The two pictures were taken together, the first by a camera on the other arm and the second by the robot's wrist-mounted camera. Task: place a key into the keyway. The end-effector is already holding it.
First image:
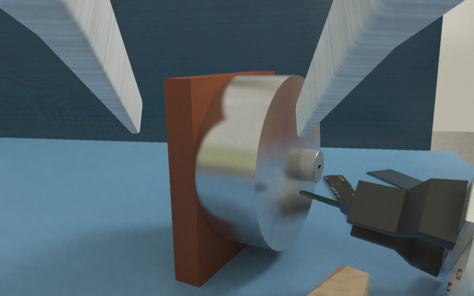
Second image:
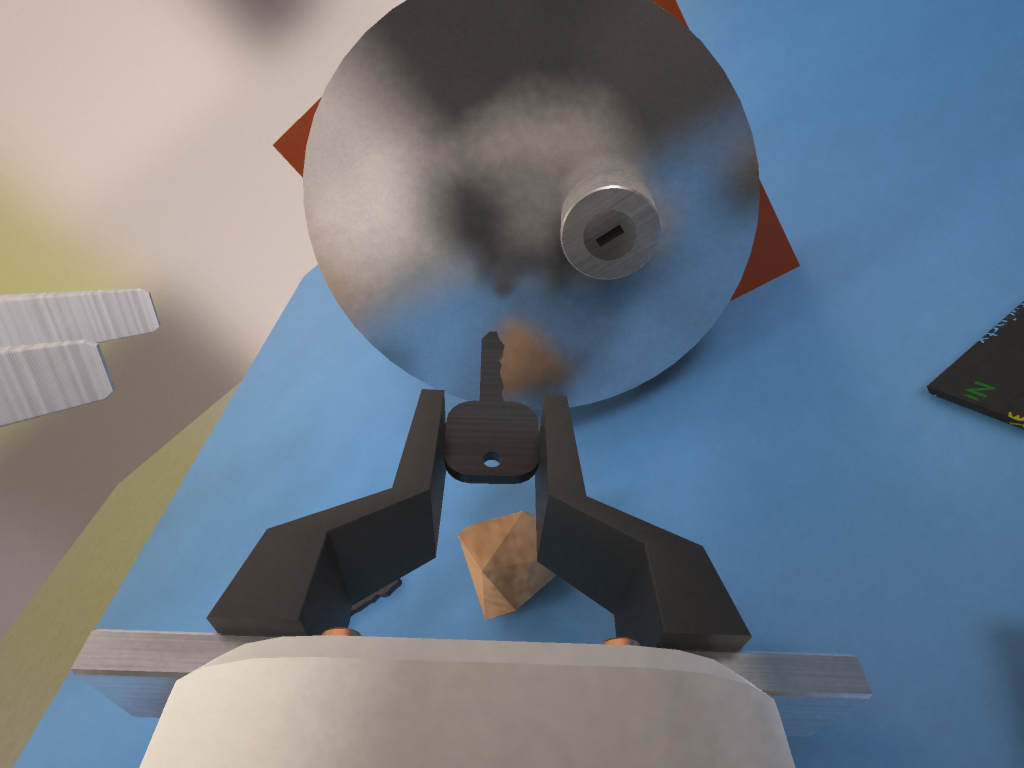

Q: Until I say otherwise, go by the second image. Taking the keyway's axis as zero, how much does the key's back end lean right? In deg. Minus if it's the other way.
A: 6

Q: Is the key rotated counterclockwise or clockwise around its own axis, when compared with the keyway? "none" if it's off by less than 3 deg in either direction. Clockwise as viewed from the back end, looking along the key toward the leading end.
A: Clockwise

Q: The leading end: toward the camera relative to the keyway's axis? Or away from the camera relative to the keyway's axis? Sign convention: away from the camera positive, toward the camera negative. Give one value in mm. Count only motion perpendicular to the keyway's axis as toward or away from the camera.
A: 28.5

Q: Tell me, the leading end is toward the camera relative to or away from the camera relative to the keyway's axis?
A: Away

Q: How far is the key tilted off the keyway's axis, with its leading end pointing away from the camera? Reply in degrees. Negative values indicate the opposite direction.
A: -8

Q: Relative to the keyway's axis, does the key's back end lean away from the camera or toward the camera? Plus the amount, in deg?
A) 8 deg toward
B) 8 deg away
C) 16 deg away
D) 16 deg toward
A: B

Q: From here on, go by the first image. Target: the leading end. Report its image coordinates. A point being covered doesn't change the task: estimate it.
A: (299, 192)

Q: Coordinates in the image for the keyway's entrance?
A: (319, 166)

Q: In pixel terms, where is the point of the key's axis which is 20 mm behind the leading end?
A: (332, 202)

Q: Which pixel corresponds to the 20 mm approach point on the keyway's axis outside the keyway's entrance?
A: (348, 170)

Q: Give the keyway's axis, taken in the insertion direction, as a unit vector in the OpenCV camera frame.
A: [-0.87, -0.09, 0.48]

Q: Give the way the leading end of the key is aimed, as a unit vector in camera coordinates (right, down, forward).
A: [-0.86, -0.25, 0.44]

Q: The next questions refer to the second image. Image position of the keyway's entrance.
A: (609, 235)

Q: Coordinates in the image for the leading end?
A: (493, 334)

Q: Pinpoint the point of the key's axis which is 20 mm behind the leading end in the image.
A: (492, 390)

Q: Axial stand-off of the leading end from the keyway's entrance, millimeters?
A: 0.4 mm

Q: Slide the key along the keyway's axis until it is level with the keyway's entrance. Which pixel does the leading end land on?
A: (493, 333)

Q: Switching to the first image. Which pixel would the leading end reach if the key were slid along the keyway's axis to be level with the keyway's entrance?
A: (299, 192)
